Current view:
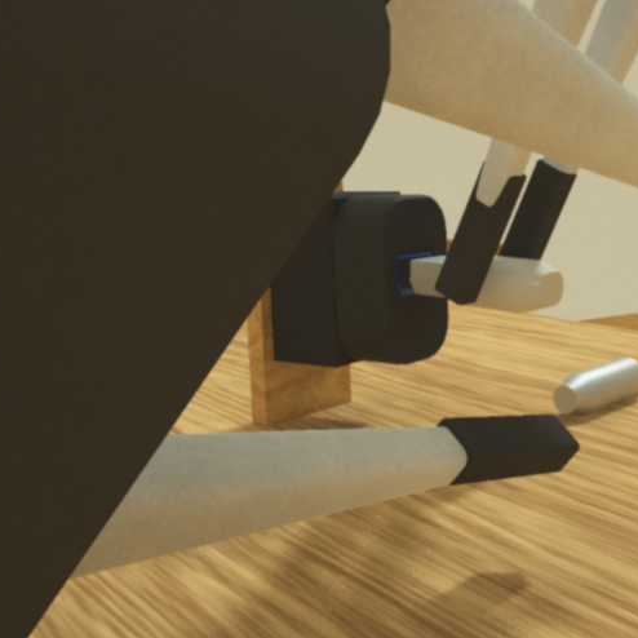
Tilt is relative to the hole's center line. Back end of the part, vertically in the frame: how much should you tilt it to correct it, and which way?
3°, up
